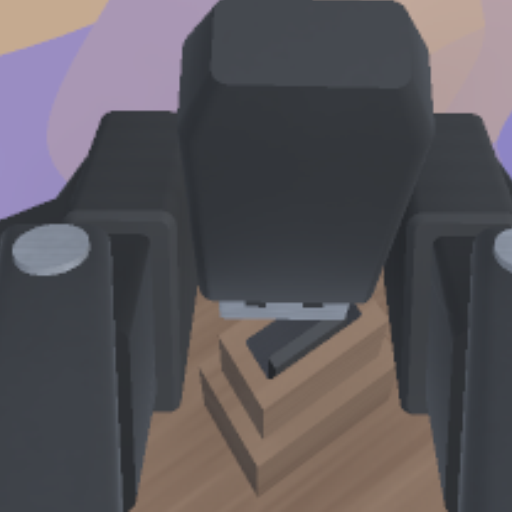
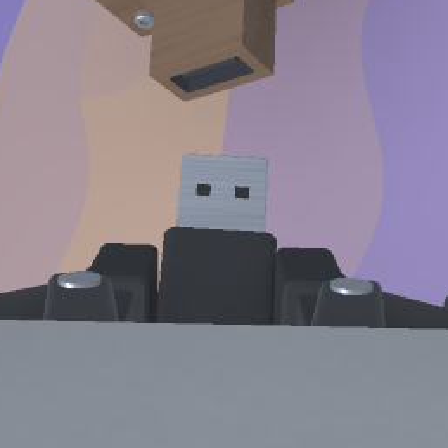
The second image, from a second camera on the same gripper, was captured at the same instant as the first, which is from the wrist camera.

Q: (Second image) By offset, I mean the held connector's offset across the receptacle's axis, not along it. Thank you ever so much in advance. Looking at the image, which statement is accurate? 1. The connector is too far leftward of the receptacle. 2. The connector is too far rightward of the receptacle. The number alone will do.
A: 2
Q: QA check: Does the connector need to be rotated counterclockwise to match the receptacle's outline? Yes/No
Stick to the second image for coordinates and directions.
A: Yes
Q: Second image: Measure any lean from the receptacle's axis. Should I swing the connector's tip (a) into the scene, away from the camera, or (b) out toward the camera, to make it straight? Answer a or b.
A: b
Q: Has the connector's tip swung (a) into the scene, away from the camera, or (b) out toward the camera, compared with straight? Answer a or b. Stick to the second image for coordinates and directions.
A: a
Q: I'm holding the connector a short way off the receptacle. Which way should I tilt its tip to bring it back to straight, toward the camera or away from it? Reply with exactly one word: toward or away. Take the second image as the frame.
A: toward
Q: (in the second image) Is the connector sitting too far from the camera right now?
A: No
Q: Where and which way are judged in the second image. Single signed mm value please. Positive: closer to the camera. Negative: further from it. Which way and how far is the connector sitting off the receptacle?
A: 1.6
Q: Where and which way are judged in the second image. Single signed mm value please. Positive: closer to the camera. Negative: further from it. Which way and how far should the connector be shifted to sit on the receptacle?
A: -1.6
